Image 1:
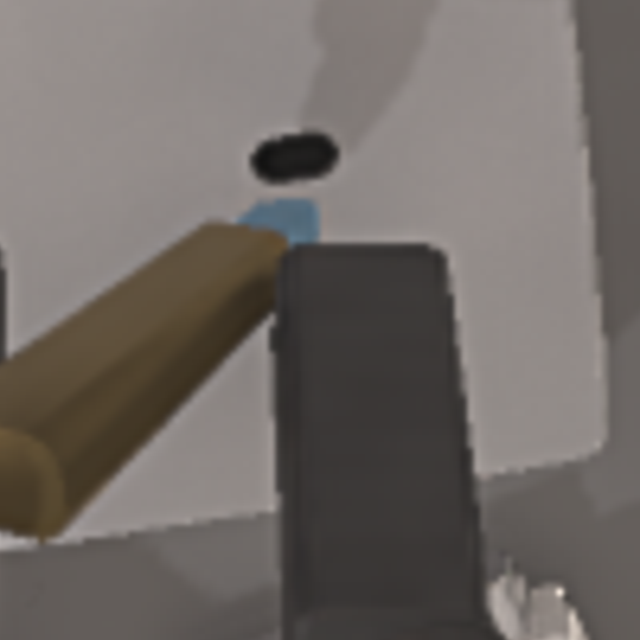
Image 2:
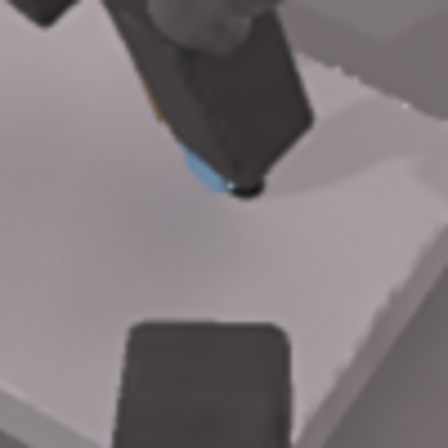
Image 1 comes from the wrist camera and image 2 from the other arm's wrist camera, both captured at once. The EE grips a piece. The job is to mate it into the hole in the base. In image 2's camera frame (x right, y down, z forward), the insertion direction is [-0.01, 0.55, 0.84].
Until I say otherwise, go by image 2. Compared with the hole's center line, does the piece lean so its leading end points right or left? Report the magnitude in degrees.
Can't tell exactly from this view: probably between 13.0 degrees left and 20.0 degrees right. A closer look or another angle would help.

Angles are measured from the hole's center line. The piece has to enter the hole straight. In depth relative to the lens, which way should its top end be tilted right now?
Toward the lens

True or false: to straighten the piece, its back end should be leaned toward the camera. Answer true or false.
true

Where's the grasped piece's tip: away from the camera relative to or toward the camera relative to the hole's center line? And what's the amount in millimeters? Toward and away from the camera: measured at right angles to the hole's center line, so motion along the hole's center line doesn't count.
Toward, 2.5 mm

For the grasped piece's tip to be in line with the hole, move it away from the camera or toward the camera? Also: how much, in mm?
Away, 2.5 mm
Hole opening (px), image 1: [294, 158]
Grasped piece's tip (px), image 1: [303, 208]
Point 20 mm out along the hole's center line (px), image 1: [315, 327]
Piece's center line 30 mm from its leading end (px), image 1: [75, 403]
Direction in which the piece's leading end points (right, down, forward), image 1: [0.56, -0.37, 0.74]
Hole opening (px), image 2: [237, 179]
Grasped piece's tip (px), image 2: [221, 189]
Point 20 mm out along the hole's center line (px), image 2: [233, 52]
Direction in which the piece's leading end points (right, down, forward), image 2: [0.29, 0.82, 0.49]
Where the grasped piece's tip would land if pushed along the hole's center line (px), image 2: [221, 200]
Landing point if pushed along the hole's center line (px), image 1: [301, 194]

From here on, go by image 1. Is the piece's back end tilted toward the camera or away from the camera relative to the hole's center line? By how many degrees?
Toward, 11.6 degrees

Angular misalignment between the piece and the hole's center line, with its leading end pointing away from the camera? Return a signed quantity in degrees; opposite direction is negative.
11.6

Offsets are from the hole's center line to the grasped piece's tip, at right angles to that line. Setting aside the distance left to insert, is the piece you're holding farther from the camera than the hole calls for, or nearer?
Farther

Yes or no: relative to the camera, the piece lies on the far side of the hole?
Yes
